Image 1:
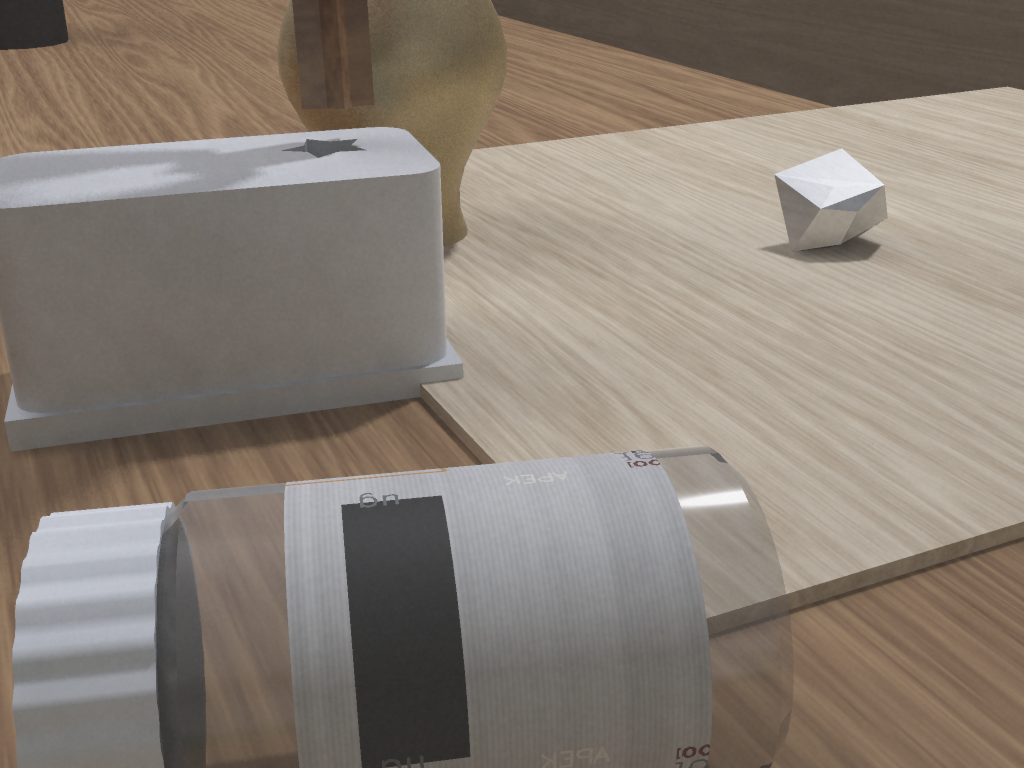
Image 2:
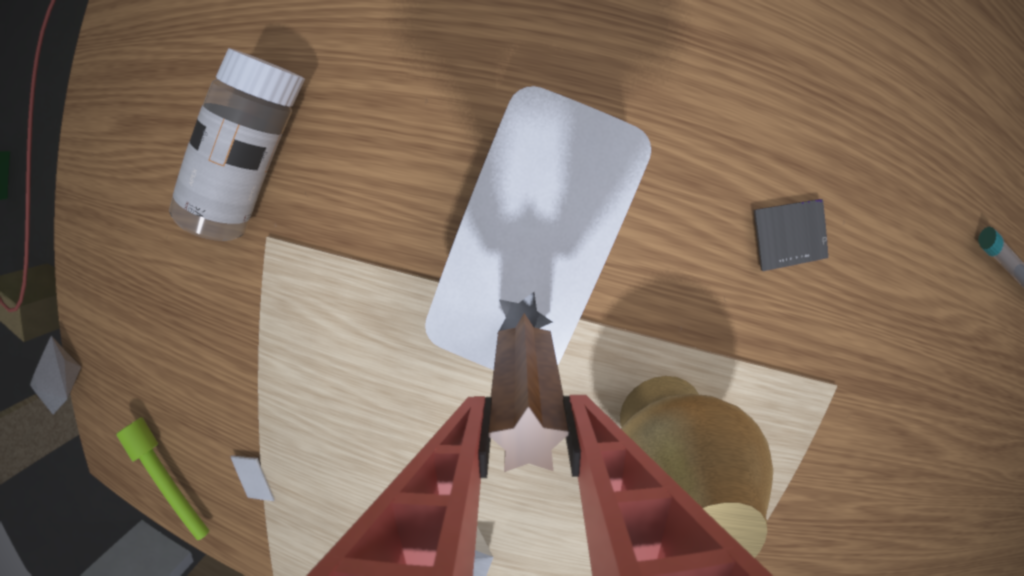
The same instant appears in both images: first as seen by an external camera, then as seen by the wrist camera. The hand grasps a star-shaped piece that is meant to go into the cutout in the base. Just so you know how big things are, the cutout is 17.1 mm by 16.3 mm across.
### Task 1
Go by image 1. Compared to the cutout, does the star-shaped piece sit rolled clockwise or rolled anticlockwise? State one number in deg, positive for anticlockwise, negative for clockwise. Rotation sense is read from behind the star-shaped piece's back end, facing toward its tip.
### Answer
23
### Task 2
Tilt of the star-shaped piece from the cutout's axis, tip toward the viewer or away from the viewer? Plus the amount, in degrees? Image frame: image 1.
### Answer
6° toward
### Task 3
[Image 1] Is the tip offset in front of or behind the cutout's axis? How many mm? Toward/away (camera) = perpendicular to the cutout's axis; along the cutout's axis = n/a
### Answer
2.8 mm behind
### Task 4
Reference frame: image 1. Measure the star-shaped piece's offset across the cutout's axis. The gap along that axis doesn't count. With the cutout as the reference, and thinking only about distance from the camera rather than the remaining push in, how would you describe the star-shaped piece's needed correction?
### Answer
Closer to the camera
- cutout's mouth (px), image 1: [326, 147]
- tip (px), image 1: [335, 106]
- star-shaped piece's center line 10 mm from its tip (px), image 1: [331, 53]
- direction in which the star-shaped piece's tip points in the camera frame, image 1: [0.03, 0.95, 0.31]
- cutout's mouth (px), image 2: [522, 319]
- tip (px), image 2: [524, 339]
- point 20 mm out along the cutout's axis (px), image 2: [515, 341]
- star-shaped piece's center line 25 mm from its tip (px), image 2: [526, 379]
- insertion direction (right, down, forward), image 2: [0.10, -0.23, 0.97]
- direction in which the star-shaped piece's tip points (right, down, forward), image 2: [0.00, -0.28, 0.96]
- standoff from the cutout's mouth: 7.4 mm
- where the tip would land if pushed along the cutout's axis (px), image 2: [526, 331]
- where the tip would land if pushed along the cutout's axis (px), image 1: [338, 143]
